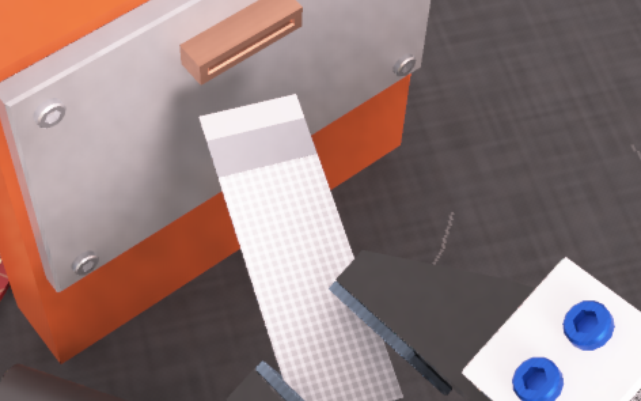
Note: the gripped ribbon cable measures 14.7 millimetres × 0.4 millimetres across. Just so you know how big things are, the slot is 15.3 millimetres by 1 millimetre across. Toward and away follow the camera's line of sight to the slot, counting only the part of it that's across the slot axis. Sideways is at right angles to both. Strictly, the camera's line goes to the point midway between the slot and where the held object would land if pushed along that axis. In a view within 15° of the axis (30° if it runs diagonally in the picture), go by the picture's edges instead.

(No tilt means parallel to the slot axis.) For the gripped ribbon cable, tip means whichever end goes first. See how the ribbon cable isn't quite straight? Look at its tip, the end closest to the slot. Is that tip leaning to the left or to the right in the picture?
Right
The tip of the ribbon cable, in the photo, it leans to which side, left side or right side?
right
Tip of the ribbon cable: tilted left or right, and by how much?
Right by 22°
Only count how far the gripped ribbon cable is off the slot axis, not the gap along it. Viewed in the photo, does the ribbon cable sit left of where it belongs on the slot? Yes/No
Yes
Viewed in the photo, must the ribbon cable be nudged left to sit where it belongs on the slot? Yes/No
No
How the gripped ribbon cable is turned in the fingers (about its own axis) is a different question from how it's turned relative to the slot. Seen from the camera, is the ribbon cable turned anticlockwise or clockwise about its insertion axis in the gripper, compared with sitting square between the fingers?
Clockwise
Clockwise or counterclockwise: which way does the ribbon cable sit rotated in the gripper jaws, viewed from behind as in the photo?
Clockwise
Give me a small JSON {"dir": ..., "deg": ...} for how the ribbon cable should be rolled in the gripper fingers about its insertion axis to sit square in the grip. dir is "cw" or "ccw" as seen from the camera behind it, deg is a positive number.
{"dir": "ccw", "deg": 22}
